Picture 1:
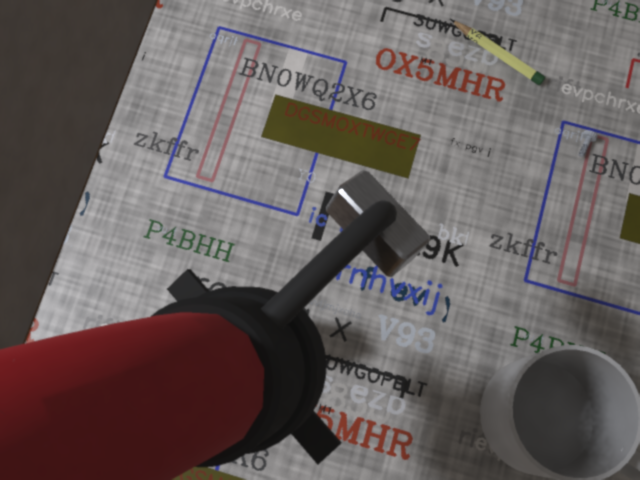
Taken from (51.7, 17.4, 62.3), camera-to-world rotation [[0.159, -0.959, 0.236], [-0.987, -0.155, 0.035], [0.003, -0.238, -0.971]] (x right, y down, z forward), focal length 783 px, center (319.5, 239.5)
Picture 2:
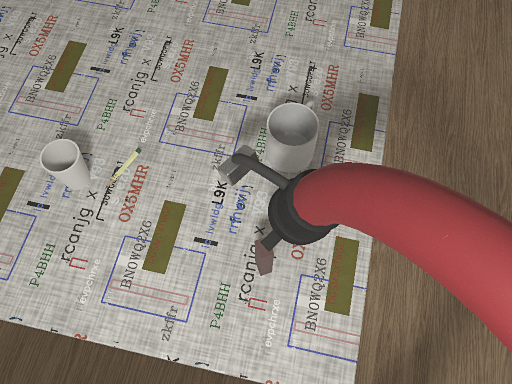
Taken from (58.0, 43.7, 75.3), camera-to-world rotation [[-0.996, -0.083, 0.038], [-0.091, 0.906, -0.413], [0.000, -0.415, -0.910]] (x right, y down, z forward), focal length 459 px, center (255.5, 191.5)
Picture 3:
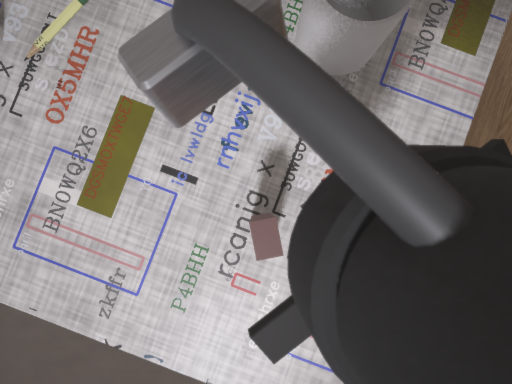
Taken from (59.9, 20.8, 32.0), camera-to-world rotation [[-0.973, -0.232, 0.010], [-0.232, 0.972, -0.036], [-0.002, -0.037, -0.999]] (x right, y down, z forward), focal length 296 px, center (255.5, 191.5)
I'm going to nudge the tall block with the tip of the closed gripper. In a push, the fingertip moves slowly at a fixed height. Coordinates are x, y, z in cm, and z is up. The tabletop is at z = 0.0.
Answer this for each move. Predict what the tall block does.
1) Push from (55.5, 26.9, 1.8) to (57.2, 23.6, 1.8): It slides, and turns counterclockwise by about 10° (seen from above).
